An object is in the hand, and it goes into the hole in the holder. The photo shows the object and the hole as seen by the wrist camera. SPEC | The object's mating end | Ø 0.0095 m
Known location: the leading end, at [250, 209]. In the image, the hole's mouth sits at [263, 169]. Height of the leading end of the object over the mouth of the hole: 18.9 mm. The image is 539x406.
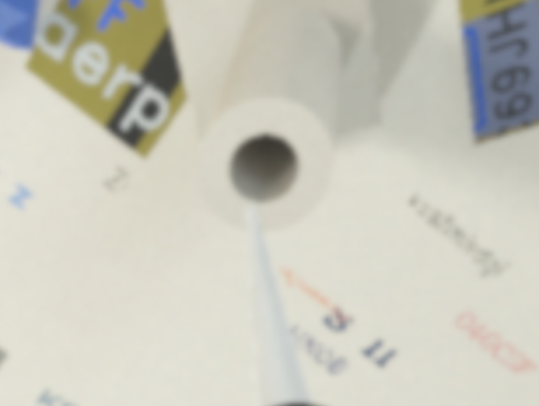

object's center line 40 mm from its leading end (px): [276, 366]
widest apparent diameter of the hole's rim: 72 px
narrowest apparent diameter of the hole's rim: 67 px
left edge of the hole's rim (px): [229, 163]
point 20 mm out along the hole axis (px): [253, 213]
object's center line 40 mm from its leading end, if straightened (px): [224, 324]
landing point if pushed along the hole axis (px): [259, 168]

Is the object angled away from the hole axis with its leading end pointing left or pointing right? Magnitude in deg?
left, 15°

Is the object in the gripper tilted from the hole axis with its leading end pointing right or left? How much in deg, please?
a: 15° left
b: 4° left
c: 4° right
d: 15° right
a

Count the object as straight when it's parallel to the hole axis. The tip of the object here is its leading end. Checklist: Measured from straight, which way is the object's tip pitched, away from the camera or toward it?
The tip is pitched 11° toward the camera.

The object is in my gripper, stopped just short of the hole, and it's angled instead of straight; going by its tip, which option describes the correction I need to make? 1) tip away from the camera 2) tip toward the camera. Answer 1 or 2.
1
